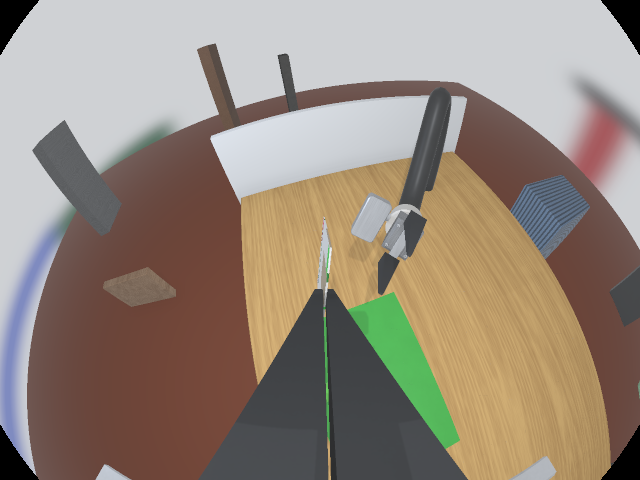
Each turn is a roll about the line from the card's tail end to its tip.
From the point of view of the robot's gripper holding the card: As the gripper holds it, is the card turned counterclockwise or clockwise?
clockwise
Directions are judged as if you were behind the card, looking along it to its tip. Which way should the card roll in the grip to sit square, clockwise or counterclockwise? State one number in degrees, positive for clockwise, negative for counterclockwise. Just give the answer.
-5
